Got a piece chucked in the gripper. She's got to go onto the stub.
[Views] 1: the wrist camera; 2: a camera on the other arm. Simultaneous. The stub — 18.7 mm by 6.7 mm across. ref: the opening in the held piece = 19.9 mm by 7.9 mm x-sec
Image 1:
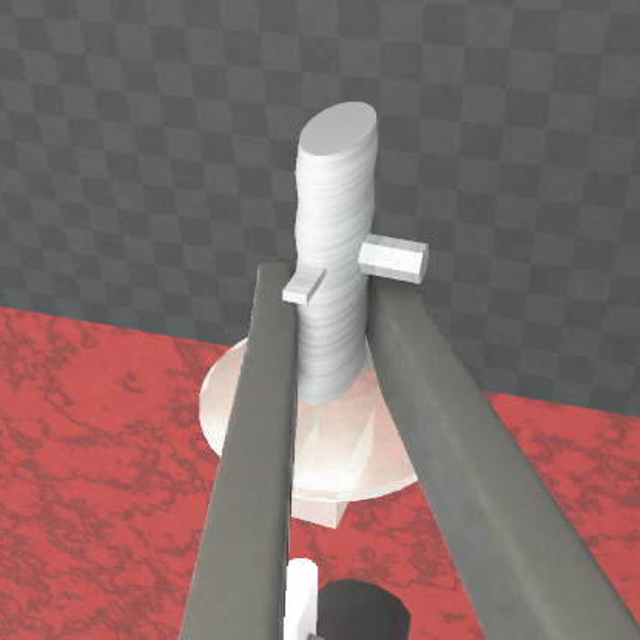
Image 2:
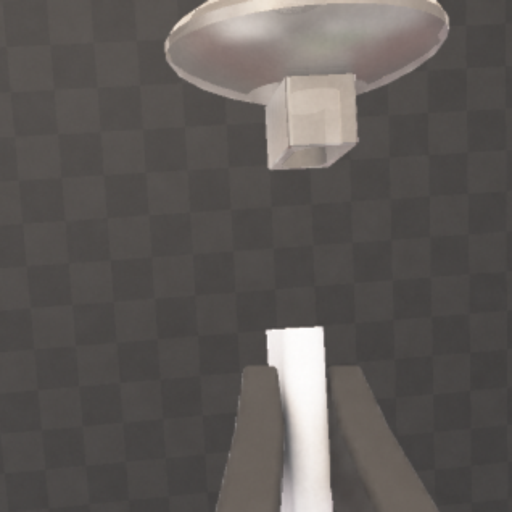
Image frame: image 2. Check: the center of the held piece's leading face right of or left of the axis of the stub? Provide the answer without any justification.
Right
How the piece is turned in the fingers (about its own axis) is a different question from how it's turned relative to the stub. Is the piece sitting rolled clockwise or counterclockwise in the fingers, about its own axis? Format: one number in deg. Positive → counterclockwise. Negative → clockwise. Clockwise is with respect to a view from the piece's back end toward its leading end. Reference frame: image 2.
-25
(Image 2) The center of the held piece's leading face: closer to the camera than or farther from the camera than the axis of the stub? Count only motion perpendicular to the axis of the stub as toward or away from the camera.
Farther
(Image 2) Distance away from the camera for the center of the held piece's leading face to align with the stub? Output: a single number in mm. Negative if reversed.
-5
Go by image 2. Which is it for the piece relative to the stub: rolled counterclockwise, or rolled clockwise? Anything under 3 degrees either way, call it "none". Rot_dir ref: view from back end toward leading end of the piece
none
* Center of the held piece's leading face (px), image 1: (327, 480)
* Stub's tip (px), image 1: (292, 592)
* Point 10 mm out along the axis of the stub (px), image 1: (292, 556)
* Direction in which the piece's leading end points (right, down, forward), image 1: [0.03, 0.86, 0.52]
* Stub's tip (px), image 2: (293, 328)
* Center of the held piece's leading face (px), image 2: (310, 157)
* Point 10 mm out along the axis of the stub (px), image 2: (290, 266)
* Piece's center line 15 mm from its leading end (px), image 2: (305, 65)
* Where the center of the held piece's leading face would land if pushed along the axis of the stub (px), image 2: (319, 327)
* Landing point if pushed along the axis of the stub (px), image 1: (323, 584)
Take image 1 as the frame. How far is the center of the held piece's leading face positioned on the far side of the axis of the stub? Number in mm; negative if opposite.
2
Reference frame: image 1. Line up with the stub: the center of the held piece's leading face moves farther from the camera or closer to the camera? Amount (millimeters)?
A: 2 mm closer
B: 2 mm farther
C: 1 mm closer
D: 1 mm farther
A
